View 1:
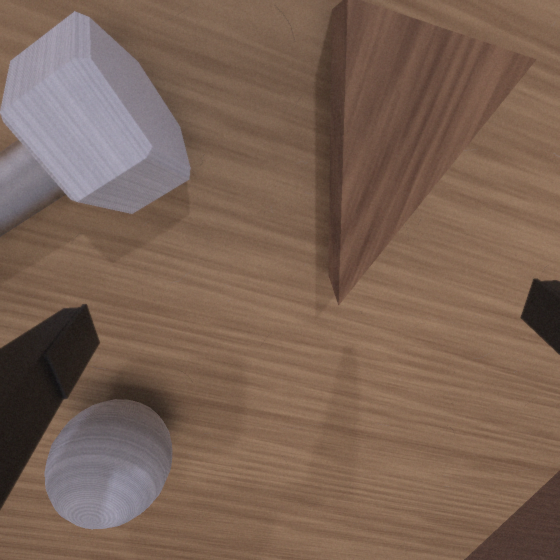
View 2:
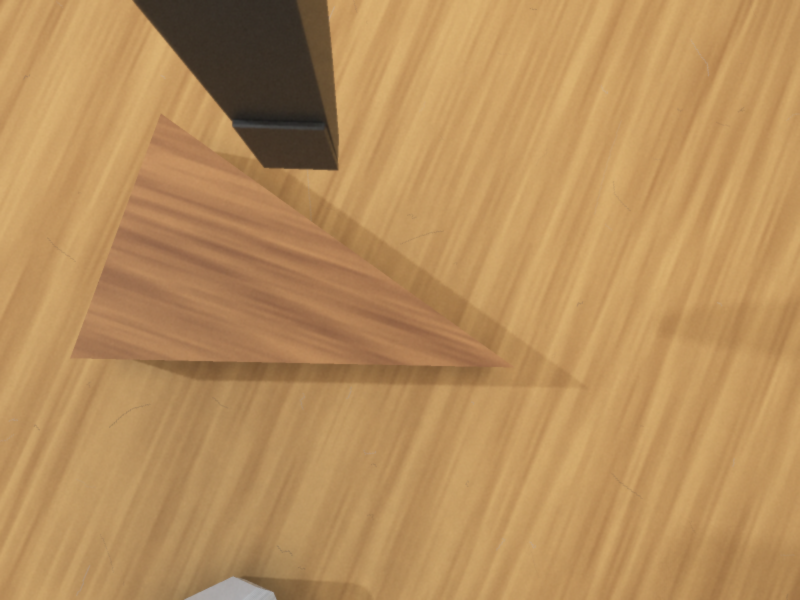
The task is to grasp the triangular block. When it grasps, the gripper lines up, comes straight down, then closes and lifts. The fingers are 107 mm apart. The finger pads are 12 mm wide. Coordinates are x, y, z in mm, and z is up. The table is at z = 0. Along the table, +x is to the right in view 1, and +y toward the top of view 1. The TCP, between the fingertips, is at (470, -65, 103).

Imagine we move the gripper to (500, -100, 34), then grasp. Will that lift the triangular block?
No

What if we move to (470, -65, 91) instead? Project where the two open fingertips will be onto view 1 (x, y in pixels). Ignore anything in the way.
(111, 296) and (498, 274)
